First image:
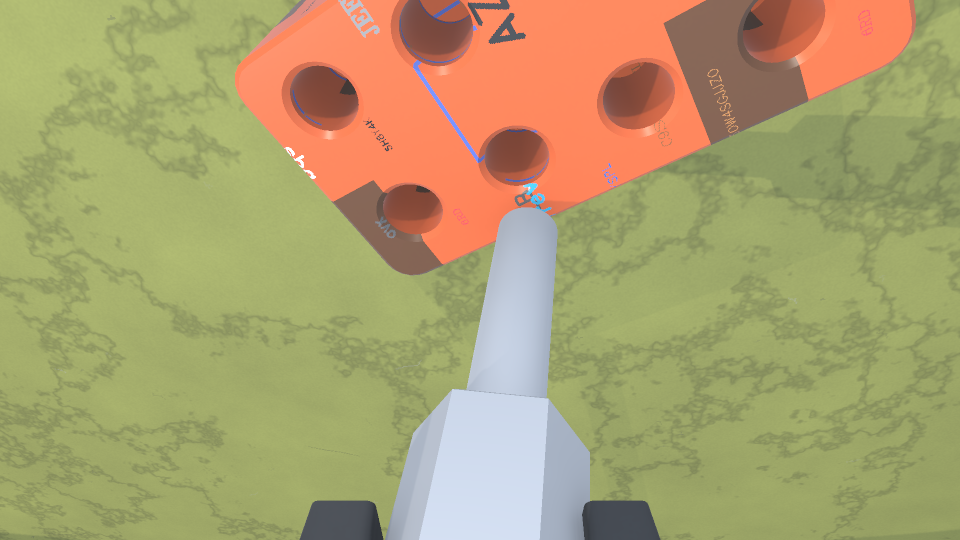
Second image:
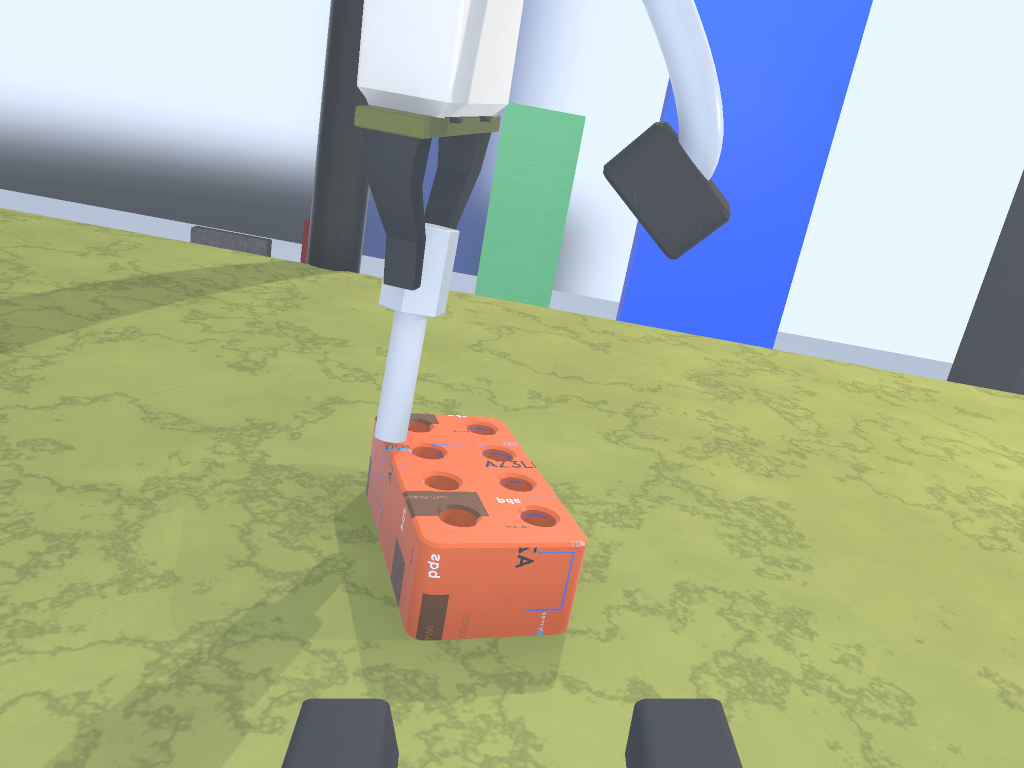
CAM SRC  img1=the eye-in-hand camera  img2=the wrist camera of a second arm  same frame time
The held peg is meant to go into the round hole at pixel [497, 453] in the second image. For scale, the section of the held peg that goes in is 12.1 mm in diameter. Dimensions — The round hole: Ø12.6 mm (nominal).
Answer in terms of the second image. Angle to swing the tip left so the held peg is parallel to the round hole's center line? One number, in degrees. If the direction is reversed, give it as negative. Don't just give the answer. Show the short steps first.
Tip at (390, 437)
50 mm back along its center line: (412, 309)
If it were straight, that would be at (407, 310)
The difference has a component of 3.6 px right
At about 2.77 px/mm, that's 3.6 / 2.77 = 1.3 mm
Its rear end leans asin(1.3 / 50) = 1° that way, so its tip points left
Answer: -1
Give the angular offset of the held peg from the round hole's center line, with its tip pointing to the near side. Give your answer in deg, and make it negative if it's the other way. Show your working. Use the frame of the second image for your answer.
If it were straight, the held peg would be seen about 67° from end-on
It's seen about 72° from end-on
Its rear end leans 72 - 67 = 5° to the far side, so its tip points to the near side
Answer: +5
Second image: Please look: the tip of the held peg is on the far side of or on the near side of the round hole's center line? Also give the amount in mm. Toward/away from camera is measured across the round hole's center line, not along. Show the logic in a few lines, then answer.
The second image: tip at (390, 437), round hole at (497, 453)
The first image: tip at (527, 231), round hole at (435, 31)
Let g be the gap along the axis, d the offset away from the second image's camera, and s the offset to the right in the second image
s ≈ -42.0 mm
In the second image it looks -1.4 mm out along the axis: 0.92 g + 0.39 d + 0.03 s = -1.4
In the first image it looks 29.8 mm across the axis (right is positive): -0.82 d - 0.58 s = 29.8
Solving: g = 2.7 mm, d = -6.6 mm
Answer: Near side, 6.6 mm
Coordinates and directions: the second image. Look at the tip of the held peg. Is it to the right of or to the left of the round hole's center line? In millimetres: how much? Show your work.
Tip at (390, 437), round hole at (497, 453)
Gap along the axis ≈ 2.8 mm
Pushed straight in, it lands at (389, 443)
Its miss has a component of 108.7 px left
Scale that way ≈ 2.59 px/mm
Offset = 108.7 / 2.59 = 42.0 mm
Answer: Left, 42.0 mm
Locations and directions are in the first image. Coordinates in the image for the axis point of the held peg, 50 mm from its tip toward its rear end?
(500, 440)
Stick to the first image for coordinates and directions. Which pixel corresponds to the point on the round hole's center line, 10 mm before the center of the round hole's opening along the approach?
(428, 53)
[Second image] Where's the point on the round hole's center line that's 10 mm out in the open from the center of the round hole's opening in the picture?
(502, 429)
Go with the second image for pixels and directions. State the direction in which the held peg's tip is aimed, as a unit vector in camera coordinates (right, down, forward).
[-0.19, 0.95, 0.23]
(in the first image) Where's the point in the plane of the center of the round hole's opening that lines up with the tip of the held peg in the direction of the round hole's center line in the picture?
(527, 224)
